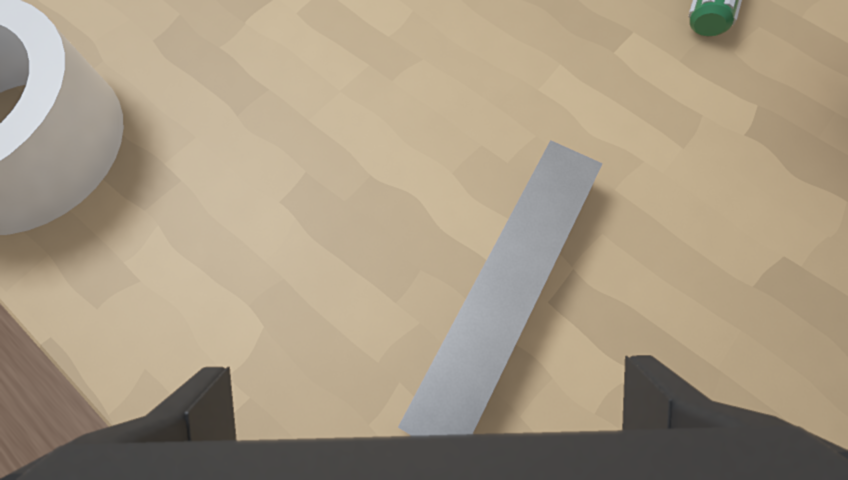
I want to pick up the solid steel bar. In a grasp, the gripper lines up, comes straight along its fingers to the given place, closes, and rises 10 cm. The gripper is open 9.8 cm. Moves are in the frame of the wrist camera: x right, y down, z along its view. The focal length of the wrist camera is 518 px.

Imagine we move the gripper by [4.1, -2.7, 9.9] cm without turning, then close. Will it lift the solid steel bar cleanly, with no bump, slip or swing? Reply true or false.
false

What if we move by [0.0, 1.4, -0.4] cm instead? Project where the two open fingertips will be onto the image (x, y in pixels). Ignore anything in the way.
[226, 466] and [630, 455]

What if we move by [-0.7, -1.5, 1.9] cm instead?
[232, 329] and [572, 320]

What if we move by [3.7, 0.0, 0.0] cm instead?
[380, 403] and [770, 393]

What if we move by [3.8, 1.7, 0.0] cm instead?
[386, 471] and [776, 461]

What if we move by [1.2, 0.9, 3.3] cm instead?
[310, 399] and [621, 391]

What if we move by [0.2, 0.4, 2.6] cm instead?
[270, 390] and [595, 381]

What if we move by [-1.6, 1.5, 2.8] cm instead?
[213, 425] and [535, 416]
